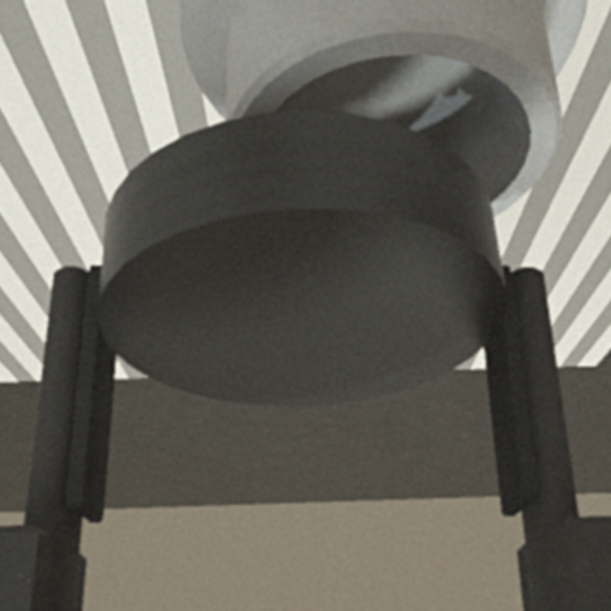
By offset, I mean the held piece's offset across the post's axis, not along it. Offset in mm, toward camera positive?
-3 mm

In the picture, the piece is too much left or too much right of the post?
Too much left
